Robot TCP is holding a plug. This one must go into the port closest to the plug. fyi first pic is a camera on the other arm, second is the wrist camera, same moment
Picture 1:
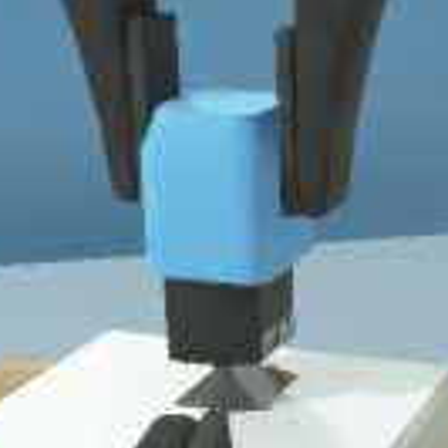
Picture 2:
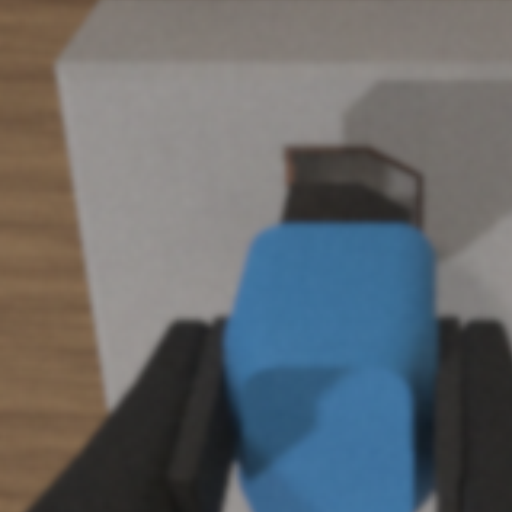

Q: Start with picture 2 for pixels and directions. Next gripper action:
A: It's lined up and straight, so guide it straight in.

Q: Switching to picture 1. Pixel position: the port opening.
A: (239, 387)

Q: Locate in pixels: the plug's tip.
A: (237, 345)

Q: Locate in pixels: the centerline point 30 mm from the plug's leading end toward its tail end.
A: (228, 136)

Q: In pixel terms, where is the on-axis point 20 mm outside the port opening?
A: (233, 253)

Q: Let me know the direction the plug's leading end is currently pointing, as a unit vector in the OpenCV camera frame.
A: [-0.04, 0.92, 0.38]

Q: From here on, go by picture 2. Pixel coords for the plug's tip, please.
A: (352, 264)

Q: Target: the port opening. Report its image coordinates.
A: (356, 235)

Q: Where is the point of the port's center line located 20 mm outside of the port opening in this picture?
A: (345, 327)

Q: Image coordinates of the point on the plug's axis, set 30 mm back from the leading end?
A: (332, 423)

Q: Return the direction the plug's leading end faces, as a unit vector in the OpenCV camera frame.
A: [0.00, -0.52, 0.86]

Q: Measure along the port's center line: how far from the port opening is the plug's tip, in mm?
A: 6 mm

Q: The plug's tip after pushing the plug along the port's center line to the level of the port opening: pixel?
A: (356, 237)

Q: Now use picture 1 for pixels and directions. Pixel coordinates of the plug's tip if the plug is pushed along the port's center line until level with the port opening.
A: (239, 387)
